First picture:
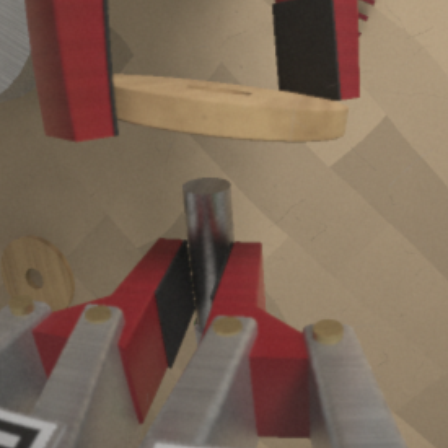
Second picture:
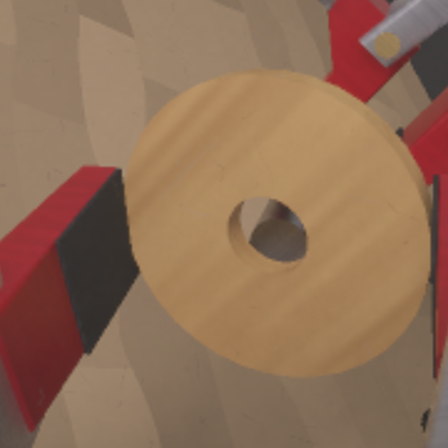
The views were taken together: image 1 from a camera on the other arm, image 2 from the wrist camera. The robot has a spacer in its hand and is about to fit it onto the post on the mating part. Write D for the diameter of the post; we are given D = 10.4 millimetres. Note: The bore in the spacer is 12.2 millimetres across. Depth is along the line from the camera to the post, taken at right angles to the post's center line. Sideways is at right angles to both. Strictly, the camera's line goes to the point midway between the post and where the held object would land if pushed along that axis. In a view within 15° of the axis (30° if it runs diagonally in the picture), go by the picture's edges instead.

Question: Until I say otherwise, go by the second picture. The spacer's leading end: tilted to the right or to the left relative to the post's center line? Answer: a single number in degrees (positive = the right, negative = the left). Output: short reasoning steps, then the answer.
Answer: Leading end at (278, 224)
10 mm back along its center line: (252, 251)
If it were straight, that would be at (265, 252)
The difference has a component of 12.3 px to the left
At about 7.46 px/mm, that's 12.3 / 7.46 = 1.6 mm
Its tail end leans asin(1.6 / 10) = 9° that way, so its leading end points to the right
Answer: 9

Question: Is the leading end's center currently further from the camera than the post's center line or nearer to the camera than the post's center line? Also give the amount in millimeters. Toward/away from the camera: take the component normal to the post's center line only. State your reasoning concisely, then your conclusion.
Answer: The second picture: leading end at (278, 224), post at (278, 246)
The first picture: leading end at (216, 116), post at (206, 185)
Let g be the gap along the axis, d the offset away from the second picture's camera, and s the offset to the right in the second picture
s ≈ -1.4 mm
In the second picture it looks -3.0 mm out along the axis: 0.45 g + 0.89 d + 0.01 s = -3.0
In the first picture it looks 12.3 mm out along the axis: 0.94 g + 0.34 d - 0.03 s = 12.3
Solving: g = 17.4 mm, d = -12.2 mm
Answer: 12.2 mm nearer
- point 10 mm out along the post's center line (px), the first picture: (203, 139)
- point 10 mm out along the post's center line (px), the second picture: (268, 271)
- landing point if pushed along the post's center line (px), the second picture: (297, 185)
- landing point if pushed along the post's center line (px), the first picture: (221, 205)

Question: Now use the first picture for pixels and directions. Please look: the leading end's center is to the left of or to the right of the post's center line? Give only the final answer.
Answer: right
